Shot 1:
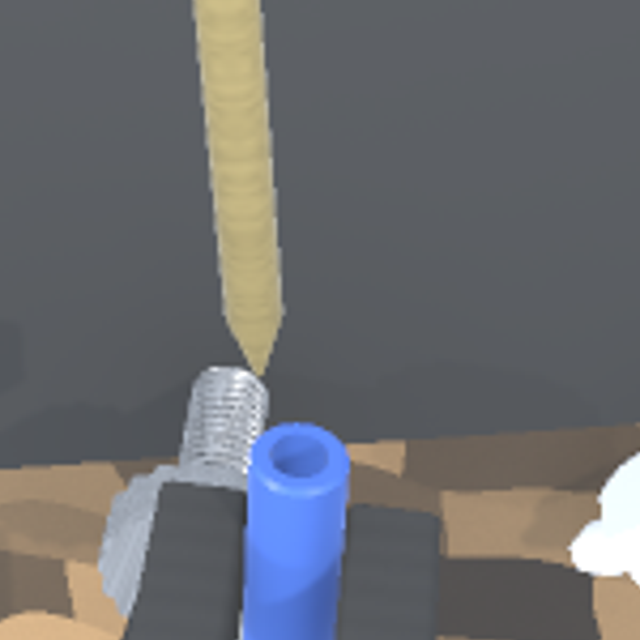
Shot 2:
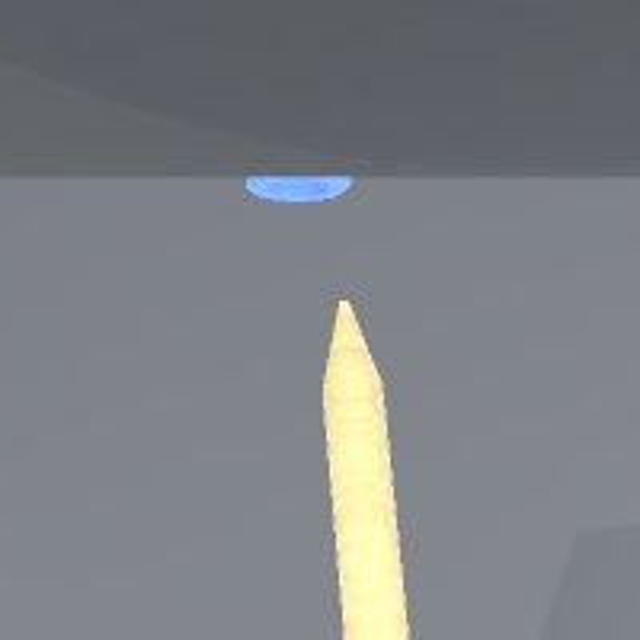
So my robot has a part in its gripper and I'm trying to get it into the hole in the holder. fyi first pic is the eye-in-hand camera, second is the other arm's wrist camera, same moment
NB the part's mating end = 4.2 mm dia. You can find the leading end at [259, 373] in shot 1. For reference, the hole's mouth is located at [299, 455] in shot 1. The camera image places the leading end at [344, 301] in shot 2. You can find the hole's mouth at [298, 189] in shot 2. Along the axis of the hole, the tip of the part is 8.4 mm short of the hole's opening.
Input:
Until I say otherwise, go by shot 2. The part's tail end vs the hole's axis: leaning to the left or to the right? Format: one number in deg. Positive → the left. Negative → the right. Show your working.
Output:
Leading end at [344, 301]
20 mm back along its center line: [372, 591]
If it were straight, that would be at [346, 592]
The difference has a component of 24.5 px to the right
At about 14.92 px/mm, that's 24.5 / 14.92 = 1.6 mm
Its tail end leans asin(1.6 / 20) = 5° that way, so its leading end points to the left
So: -5
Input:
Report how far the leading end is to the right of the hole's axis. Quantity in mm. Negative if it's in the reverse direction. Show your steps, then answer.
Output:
Leading end at [344, 301], hole at [298, 189]
Gap along the axis ≈ 8.4 mm
Pushed straight in, it lands at [343, 187]
Its miss has a component of 44.9 px to the right
Scale that way ≈ 13.69 px/mm
Offset = 44.9 / 13.69 = 3.3 mm
So: +3.3
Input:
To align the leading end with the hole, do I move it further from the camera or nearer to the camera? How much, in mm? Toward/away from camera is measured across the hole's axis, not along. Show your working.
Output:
Shot 2: leading end at [344, 301], hole at [298, 189]
Shot 1: leading end at [259, 373], hole at [299, 455]
Let g be the gap along the axis, d the offset away from shot 2's camera, and s the offset to the right in shot 2
s ≈ 3.3 mm
In shot 2 it looks 8.0 mm out along the axis: 0.96 g + 0.26 d = 8.0
In shot 1 it looks 5.7 mm out along the axis: 0.7 g + 0.71 d + 0.02 s = 5.7
Solving: g = 8.4 mm, d = -0.4 mm
So: further, 0.4 mm
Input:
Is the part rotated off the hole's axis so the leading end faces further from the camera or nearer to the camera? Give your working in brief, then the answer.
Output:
If it were straight, the part would be seen about 80° from end-on
It's seen about 75° from end-on
Its tail end leans 80 - 75 = 5° nearer to the camera, so its leading end points further from the camera
So: further
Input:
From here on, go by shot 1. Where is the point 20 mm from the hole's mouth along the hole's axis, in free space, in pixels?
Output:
[311, 250]
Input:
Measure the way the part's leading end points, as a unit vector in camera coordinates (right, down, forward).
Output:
[0.10, 0.81, 0.58]
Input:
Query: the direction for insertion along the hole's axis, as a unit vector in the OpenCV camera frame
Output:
[0.01, 0.85, 0.53]
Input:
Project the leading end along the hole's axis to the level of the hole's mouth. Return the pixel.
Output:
[255, 455]
